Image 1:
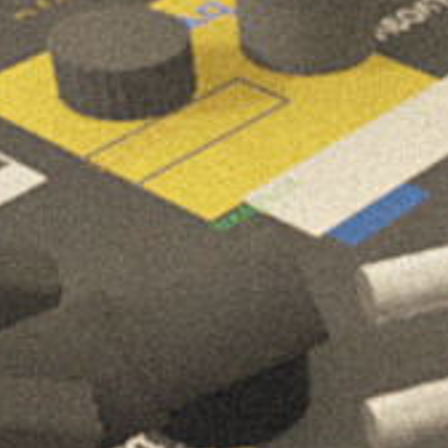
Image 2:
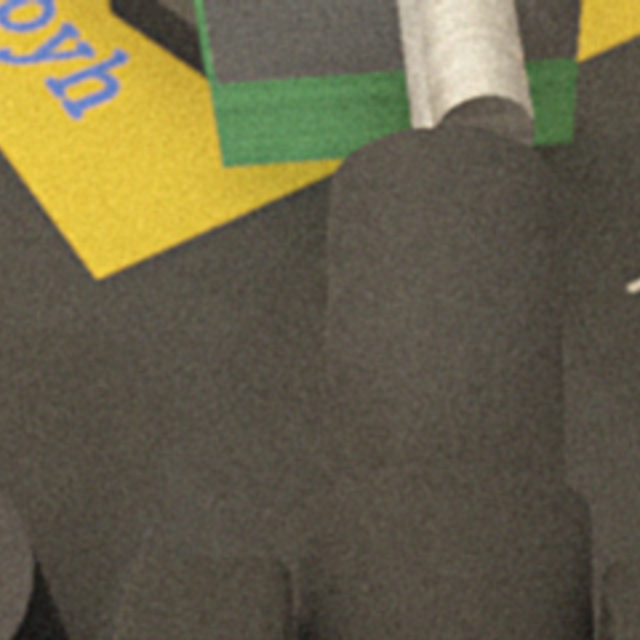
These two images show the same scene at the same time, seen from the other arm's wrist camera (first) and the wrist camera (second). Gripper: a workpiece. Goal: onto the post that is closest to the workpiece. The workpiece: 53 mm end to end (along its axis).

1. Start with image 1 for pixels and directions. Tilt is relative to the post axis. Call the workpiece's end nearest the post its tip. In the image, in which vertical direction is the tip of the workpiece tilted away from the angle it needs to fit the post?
Up
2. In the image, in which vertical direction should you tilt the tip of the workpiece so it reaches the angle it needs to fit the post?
Down
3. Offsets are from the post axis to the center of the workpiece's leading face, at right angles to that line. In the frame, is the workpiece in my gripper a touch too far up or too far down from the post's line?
up
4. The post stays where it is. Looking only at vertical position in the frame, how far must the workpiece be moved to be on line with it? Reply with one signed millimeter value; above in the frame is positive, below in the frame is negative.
-3 mm
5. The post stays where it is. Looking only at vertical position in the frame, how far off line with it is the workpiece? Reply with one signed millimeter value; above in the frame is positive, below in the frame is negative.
+3 mm
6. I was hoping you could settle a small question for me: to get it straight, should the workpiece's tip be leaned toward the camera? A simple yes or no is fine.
No
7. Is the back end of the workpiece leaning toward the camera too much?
No
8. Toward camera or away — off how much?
2 mm away from the camera.
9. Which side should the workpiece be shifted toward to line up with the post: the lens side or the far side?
the lens side
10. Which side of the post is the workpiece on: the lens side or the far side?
the far side
